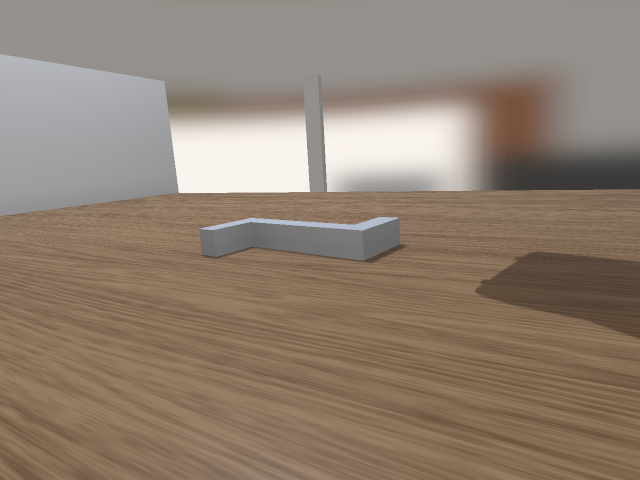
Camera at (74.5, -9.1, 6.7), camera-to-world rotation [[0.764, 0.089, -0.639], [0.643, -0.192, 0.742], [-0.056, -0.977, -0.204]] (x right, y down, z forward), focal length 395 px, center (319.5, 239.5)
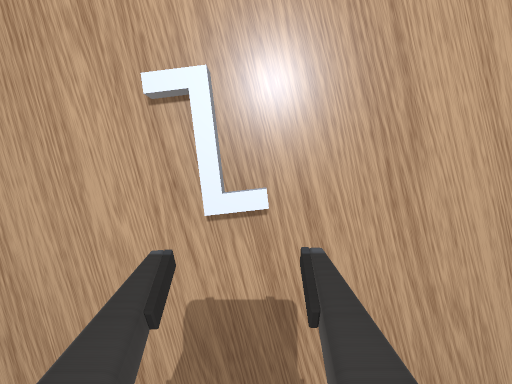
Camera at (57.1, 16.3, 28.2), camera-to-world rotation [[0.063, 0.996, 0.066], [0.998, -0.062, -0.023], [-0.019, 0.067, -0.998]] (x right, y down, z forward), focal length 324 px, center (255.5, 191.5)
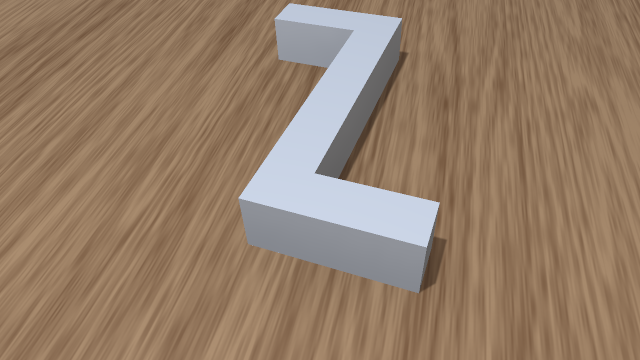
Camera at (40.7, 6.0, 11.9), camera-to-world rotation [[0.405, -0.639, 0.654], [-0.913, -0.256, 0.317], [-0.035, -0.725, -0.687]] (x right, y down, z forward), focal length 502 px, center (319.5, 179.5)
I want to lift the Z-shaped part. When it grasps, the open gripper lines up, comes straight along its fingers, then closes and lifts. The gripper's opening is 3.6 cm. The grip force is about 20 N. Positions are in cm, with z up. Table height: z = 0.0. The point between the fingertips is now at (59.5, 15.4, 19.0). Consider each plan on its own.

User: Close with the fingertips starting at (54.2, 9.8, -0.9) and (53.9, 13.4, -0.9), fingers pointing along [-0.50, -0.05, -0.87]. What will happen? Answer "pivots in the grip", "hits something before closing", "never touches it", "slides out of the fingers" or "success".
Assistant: hits something before closing

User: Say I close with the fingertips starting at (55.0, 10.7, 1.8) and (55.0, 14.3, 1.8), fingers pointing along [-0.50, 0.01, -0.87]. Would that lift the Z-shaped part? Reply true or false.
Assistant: true

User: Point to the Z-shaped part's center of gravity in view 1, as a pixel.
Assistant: (299, 236)

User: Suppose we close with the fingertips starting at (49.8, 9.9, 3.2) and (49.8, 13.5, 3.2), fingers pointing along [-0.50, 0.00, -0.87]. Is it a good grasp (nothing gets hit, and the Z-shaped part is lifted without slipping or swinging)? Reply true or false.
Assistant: false

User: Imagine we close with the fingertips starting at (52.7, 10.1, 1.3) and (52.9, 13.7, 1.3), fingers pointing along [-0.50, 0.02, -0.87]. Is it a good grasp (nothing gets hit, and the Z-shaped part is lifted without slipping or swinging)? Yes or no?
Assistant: Yes

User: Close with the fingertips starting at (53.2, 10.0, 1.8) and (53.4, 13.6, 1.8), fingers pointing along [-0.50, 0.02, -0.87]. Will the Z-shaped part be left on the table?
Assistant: No

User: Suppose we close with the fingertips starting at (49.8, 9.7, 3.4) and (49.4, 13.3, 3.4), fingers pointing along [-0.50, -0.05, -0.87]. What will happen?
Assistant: The fingers miss it, and close on air.

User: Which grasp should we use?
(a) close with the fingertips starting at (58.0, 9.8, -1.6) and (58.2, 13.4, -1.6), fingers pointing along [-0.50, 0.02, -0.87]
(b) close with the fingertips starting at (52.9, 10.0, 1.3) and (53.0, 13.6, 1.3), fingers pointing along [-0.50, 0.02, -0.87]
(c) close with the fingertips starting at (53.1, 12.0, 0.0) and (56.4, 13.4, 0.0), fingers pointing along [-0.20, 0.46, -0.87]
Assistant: (b)
